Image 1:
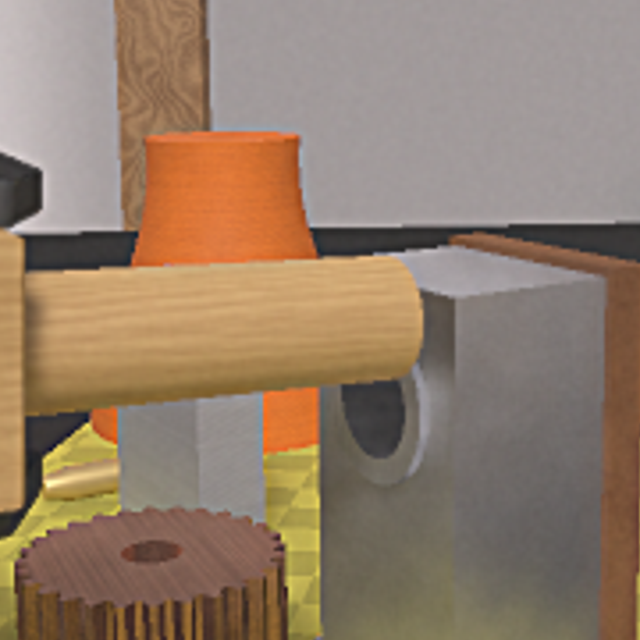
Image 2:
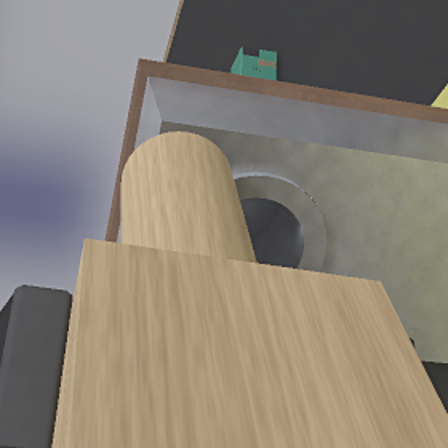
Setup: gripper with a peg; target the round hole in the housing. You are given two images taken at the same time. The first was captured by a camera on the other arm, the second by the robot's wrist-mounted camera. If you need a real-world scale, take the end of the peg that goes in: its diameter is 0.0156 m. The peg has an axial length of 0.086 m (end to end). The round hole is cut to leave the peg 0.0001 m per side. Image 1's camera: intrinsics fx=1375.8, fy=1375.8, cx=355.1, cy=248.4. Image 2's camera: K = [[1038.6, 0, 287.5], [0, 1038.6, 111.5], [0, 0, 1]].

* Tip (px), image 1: (389, 317)
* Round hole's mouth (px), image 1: (371, 401)
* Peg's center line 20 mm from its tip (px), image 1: (246, 328)
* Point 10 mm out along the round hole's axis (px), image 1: (307, 412)
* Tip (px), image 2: (177, 184)
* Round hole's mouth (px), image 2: (252, 247)
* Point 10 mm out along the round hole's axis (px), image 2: (264, 276)
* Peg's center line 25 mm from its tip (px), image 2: (188, 264)
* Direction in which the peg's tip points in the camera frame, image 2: [-0.15, -0.31, 0.94]
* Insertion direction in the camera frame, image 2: [-0.21, -0.29, 0.94]
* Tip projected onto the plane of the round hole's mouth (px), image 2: (174, 175)
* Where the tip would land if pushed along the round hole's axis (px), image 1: (411, 314)
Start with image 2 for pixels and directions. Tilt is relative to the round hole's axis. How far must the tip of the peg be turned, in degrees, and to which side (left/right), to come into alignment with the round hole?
3 degrees, left
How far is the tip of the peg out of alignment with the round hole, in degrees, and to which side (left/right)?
3 degrees, right
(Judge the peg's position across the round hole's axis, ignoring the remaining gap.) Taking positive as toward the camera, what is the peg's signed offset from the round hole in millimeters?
+15 mm
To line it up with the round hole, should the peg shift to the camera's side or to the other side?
the other side
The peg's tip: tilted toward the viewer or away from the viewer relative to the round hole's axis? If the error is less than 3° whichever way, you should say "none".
none
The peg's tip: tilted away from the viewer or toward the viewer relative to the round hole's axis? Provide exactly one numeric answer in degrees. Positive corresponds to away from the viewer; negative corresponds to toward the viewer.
-1
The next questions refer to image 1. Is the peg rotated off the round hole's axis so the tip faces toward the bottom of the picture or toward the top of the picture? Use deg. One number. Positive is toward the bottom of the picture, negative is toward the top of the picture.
3
